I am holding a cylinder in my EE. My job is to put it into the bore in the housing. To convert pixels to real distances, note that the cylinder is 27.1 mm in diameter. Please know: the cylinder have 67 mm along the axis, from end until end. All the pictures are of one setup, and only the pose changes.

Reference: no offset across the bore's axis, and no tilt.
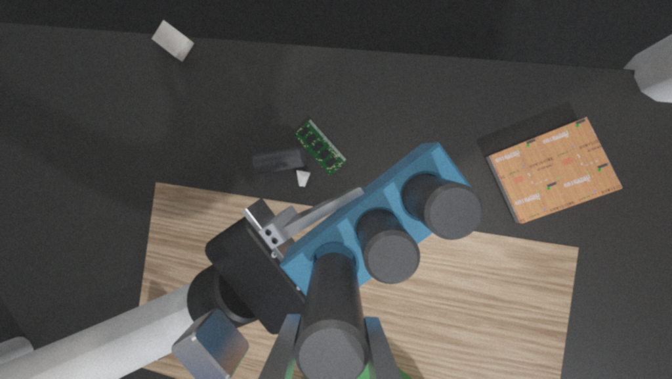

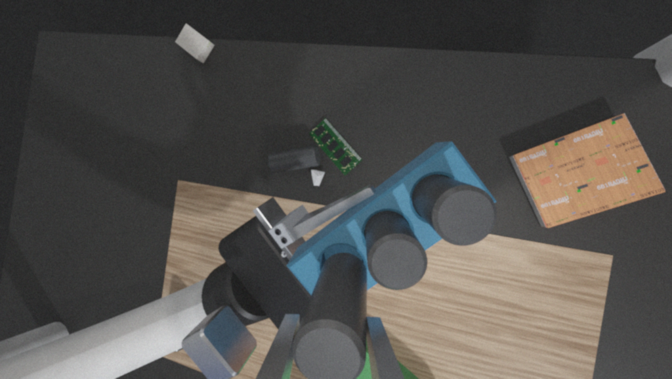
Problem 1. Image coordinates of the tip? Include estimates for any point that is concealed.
(344, 272)
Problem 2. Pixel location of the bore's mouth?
(341, 267)

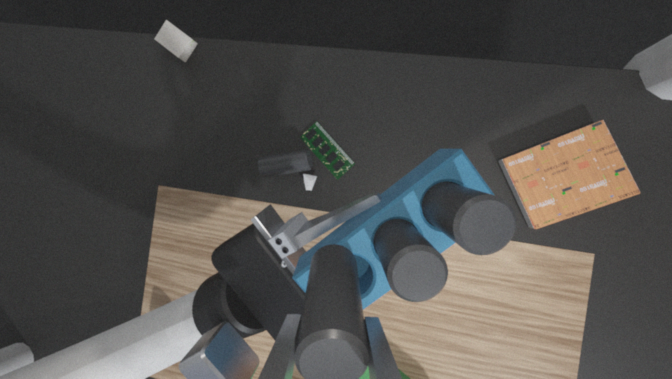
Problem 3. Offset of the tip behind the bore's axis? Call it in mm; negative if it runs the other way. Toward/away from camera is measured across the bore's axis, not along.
-10.2
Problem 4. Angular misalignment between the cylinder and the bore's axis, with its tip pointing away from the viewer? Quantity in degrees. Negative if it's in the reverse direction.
-7
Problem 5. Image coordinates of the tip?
(333, 263)
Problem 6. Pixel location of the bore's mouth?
(350, 277)

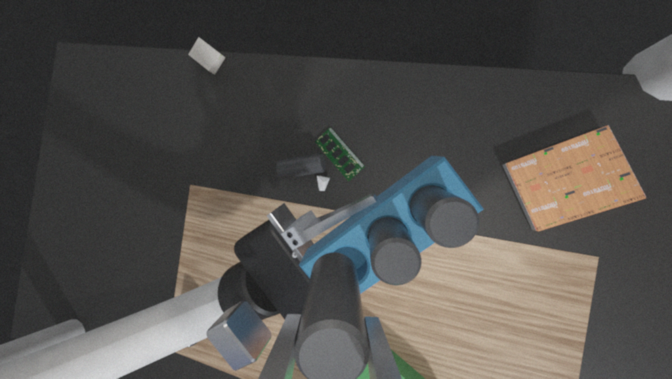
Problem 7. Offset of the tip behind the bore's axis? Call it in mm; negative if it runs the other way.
-8.0
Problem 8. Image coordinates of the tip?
(334, 272)
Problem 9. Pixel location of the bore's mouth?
(347, 266)

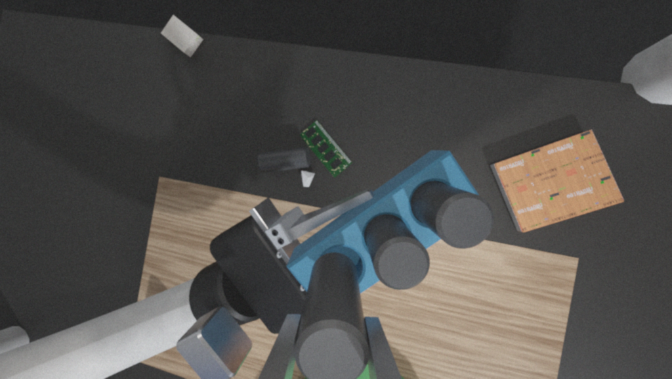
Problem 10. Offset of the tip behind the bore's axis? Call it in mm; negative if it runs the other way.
-2.5
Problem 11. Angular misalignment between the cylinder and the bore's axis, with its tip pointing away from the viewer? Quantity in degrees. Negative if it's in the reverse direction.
0
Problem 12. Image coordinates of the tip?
(334, 272)
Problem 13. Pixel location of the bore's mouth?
(341, 268)

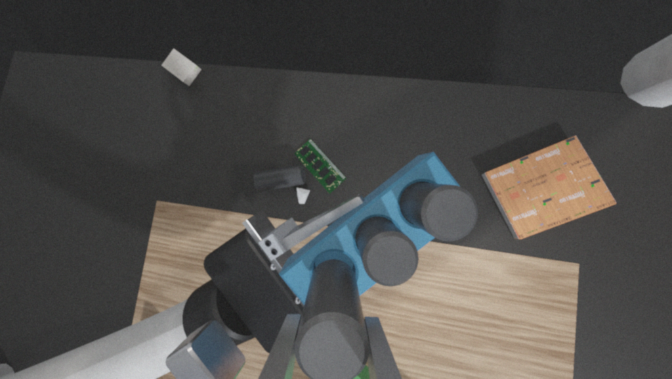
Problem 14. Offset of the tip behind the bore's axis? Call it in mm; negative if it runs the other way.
0.6
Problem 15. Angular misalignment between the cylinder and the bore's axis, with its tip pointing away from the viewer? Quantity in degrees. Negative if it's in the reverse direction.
1
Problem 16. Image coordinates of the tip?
(333, 280)
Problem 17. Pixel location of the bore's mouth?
(333, 273)

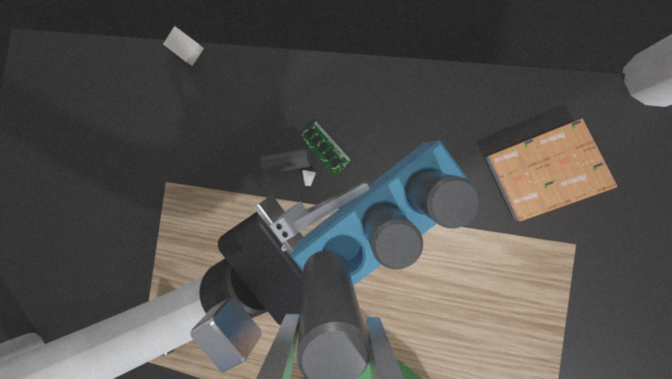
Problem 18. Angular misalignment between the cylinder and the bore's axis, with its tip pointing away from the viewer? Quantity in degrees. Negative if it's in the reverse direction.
-2
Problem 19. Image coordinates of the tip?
(325, 270)
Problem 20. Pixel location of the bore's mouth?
(342, 255)

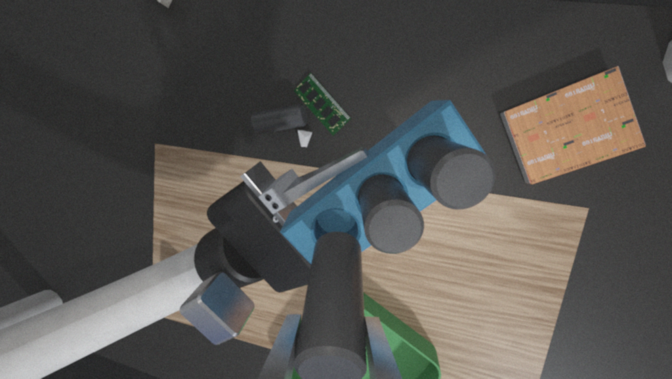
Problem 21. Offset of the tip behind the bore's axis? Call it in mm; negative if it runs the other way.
3.3
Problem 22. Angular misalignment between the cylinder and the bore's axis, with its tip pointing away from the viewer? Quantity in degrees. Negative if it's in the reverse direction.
-12
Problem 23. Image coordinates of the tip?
(337, 247)
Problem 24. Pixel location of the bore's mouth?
(335, 231)
